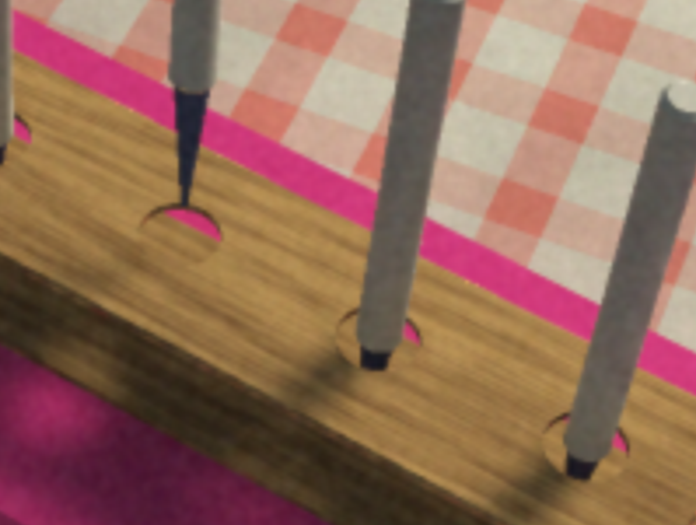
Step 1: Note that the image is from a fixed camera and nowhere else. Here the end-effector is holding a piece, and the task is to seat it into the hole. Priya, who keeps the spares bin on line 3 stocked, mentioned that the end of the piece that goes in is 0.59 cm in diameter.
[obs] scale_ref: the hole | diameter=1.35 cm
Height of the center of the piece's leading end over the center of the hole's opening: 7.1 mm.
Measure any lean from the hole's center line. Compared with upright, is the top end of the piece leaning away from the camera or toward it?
away
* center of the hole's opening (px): (179, 234)
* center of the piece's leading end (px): (184, 205)
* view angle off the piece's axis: 60°
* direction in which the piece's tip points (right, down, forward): [-0.09, 0.83, 0.55]
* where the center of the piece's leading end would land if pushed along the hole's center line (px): (181, 235)
